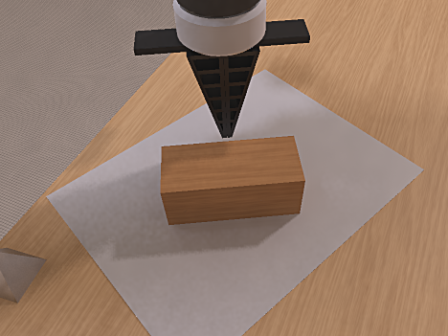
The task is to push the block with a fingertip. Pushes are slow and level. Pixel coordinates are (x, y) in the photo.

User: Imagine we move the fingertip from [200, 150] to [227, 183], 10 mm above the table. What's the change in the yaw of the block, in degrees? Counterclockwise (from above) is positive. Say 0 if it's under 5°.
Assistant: 0
